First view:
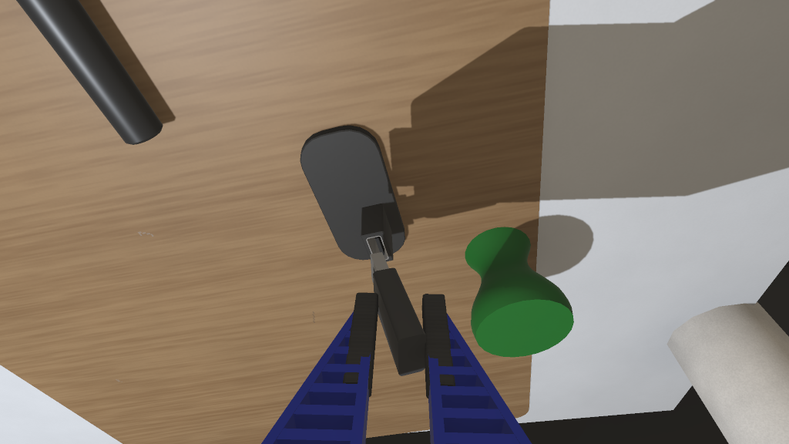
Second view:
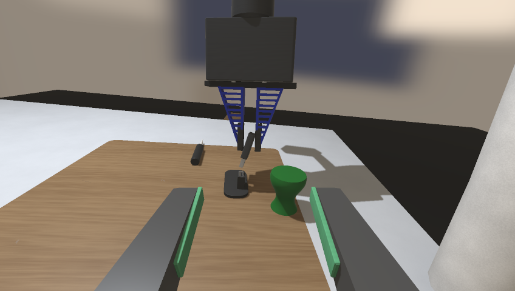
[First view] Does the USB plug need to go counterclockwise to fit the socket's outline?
Yes
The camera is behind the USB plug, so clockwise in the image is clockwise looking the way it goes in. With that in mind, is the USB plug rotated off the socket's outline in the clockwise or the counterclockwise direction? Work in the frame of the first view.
It's rotated off in the clockwise direction.
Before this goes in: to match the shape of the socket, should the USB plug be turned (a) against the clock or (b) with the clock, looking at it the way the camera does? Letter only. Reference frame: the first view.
a
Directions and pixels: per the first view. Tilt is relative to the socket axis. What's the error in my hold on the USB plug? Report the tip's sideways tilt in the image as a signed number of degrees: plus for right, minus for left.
-13°
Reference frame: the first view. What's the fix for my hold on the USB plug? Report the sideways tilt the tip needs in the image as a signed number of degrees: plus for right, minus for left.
13°
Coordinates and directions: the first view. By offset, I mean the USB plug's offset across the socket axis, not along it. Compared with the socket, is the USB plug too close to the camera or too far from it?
Too close
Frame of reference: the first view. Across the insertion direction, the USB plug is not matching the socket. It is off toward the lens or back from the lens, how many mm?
Toward the lens, 1 mm.
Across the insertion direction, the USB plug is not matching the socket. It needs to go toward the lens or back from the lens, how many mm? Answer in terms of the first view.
Back from the lens, 1 mm.
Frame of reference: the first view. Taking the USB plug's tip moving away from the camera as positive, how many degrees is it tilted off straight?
9°
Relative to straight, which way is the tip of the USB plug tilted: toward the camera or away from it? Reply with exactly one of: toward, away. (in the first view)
away
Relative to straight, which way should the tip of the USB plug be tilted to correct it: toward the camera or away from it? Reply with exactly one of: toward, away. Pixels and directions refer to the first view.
toward
